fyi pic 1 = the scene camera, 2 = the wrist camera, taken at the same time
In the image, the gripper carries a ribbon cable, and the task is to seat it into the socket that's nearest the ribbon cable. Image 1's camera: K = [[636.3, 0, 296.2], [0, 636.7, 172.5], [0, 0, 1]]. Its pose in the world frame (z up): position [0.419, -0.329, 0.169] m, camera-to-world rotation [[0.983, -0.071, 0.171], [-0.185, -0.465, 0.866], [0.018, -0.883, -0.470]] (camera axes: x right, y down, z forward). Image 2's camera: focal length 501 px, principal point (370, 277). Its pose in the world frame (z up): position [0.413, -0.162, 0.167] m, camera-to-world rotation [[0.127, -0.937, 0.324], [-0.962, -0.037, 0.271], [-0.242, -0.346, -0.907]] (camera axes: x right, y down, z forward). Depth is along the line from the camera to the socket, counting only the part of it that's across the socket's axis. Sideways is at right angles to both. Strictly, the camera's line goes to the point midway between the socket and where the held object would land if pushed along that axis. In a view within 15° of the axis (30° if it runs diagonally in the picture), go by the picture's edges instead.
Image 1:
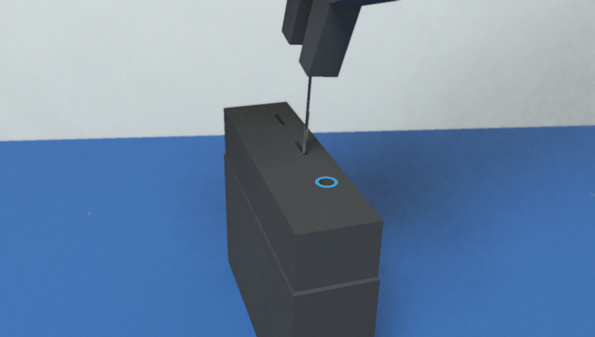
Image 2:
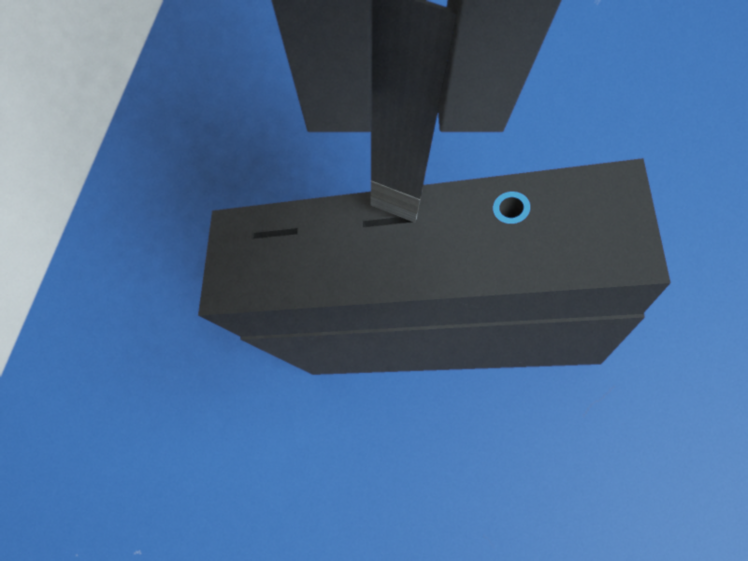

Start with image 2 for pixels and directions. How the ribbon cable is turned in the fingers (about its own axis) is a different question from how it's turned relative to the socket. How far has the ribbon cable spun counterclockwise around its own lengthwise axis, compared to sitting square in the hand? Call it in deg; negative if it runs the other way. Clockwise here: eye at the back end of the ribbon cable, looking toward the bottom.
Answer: -23.4
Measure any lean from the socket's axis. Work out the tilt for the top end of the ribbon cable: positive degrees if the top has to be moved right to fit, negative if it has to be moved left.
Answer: -12.2°
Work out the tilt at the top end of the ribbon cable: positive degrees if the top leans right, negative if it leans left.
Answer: +12.2°
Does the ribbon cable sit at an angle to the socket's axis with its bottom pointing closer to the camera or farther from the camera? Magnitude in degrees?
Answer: farther, 7.3°
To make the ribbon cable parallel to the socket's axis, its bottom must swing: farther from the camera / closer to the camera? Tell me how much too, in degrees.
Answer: closer, 7.3°
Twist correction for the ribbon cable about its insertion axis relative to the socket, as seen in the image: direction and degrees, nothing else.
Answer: counterclockwise 23.2°
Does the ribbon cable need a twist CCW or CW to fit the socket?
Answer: It needs a 23.2° twist CCW.
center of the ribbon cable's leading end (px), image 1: (304, 143)
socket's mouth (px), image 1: (300, 147)
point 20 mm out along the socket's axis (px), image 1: (302, 92)
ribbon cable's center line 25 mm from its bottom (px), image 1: (309, 82)
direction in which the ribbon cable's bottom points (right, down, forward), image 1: [-0.05, 0.74, 0.67]
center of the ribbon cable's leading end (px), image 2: (393, 212)
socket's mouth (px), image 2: (386, 220)
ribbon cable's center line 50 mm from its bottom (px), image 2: (412, 16)
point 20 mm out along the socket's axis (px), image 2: (362, 169)
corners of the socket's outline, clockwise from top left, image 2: (362, 220), (411, 215), (411, 221), (362, 226)
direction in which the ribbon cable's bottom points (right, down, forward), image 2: [0.00, 0.32, 0.95]
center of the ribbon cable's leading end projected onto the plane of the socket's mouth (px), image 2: (395, 216)
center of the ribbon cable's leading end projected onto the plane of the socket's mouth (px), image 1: (304, 149)
